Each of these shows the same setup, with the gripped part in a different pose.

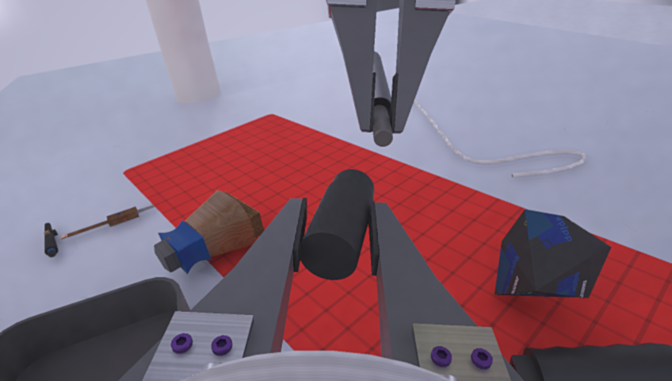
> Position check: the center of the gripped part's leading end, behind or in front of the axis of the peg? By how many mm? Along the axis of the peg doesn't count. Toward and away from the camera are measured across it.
5.2 mm behind

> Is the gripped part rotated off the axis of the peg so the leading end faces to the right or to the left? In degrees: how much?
11° right

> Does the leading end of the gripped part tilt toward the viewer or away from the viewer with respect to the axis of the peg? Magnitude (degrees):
3° away

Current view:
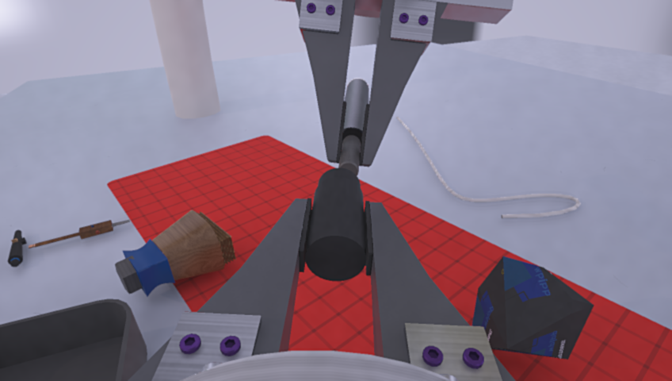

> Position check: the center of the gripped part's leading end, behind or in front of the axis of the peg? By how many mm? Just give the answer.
0.7 mm behind

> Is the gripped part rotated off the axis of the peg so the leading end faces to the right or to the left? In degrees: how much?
3° left

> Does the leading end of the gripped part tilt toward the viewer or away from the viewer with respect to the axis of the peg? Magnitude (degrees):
3° toward

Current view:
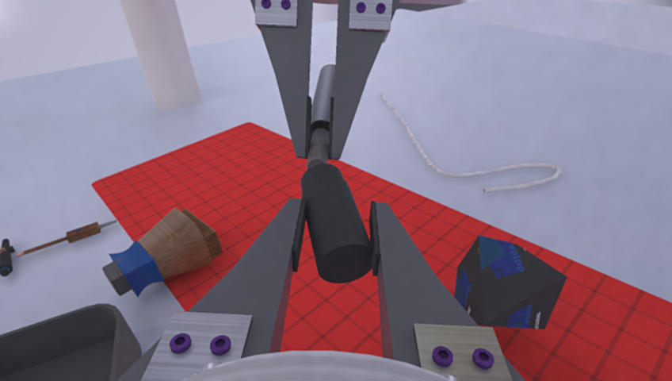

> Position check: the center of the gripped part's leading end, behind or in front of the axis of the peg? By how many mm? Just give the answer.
2.3 mm in front

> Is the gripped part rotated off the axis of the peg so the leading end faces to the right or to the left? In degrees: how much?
15° left

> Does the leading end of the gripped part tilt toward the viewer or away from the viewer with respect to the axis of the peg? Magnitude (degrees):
6° toward

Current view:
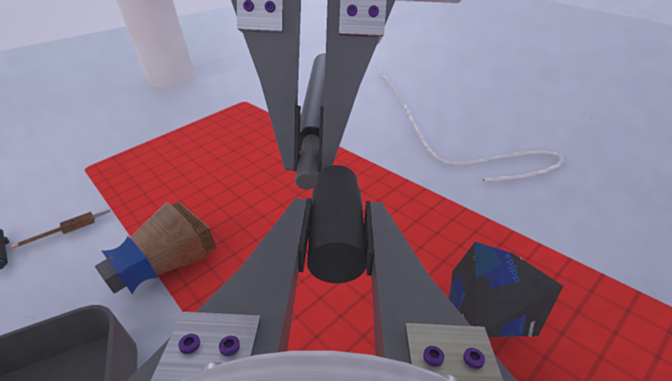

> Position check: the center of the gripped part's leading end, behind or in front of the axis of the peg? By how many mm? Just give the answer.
4.2 mm in front

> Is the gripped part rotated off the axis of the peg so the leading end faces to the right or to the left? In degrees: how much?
2° left

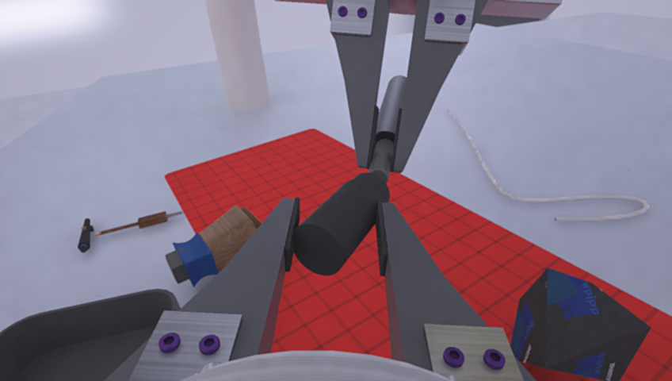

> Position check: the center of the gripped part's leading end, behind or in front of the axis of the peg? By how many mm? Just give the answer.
0.6 mm behind

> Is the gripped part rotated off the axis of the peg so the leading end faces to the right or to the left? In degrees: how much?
16° right

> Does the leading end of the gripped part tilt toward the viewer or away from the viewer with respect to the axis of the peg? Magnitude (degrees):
0°

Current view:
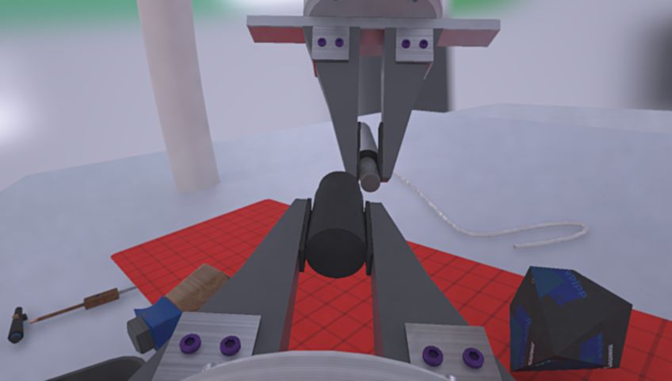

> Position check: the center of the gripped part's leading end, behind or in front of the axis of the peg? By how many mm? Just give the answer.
2.6 mm in front

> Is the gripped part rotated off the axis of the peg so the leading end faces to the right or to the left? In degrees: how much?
1° right

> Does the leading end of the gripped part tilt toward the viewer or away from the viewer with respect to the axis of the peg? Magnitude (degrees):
10° toward
